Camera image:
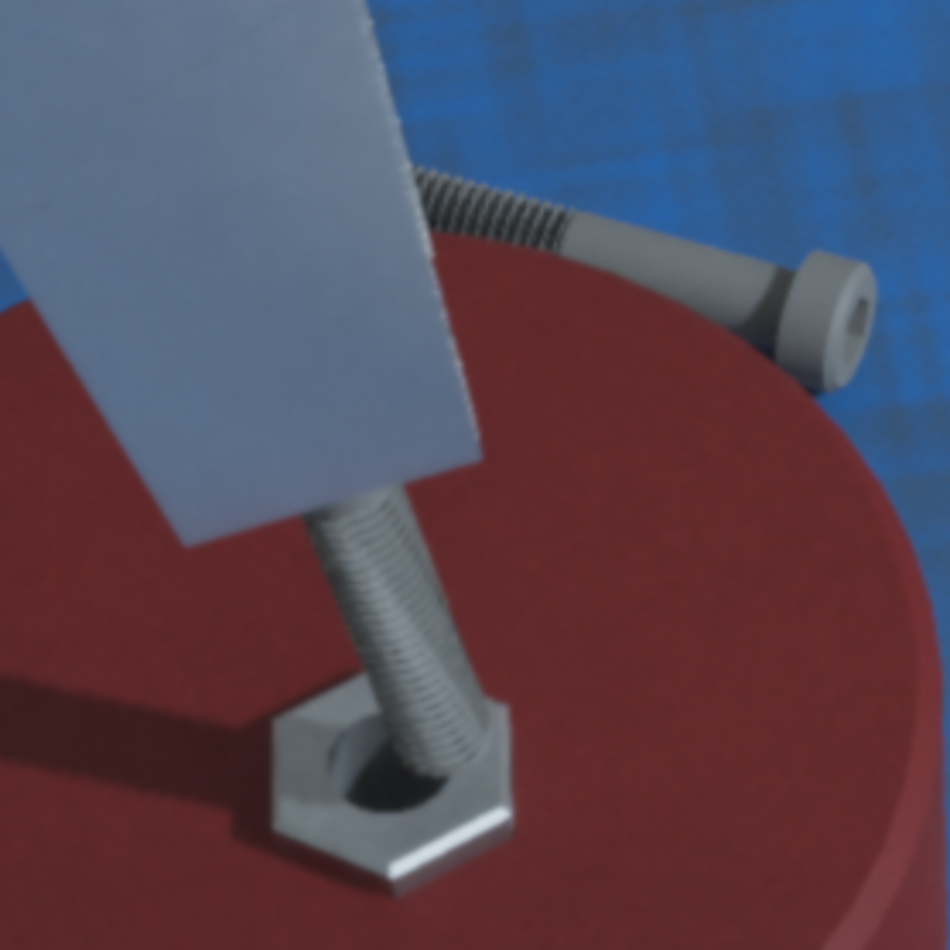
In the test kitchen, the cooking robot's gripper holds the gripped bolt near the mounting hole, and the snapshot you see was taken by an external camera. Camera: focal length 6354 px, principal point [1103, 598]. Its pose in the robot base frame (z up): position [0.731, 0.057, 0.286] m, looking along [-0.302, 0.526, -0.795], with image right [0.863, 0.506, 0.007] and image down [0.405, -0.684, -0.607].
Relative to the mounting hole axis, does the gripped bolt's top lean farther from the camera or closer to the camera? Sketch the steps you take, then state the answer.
If it were straight, the gripped bolt would be seen about 36° from end-on
It's seen about 39° from end-on
Its top leans 39 - 36 = 3° farther from the camera, so its leading end points closer to the camera
=> farther

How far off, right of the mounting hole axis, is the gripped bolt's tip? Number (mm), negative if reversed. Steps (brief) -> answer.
Leading end at [445, 738], mounting hole at [390, 762]
Gap along the axis ≈ 4.9 mm
Pushed straight in, it lands at [452, 796]
Its miss has a component of 57.1 px right
Scale that way ≈ 20.27 px/mm
Offset = 57.1 / 20.27 = 2.8 mm
=> 2.8

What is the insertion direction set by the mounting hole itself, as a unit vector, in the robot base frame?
[0.00, 0.00, -1.00]

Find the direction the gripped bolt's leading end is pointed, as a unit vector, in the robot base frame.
[0.14, 0.07, -0.99]

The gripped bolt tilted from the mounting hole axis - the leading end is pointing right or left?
right

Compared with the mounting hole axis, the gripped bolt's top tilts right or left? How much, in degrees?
left, 9 deg

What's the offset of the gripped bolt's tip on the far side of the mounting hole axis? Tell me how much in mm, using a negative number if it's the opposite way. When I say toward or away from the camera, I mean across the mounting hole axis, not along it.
-2.6

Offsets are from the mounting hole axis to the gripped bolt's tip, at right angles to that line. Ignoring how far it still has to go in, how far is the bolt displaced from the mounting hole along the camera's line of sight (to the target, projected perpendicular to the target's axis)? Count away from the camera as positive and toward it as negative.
-2.6 mm
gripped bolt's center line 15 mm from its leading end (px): [371, 551]
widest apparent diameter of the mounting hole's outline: 128 px
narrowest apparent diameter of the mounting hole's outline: 102 px
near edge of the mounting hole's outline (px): [397, 813]
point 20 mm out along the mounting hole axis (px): [355, 514]
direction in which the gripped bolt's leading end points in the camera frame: [0.15, 0.60, 0.78]
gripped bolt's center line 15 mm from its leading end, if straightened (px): [421, 550]
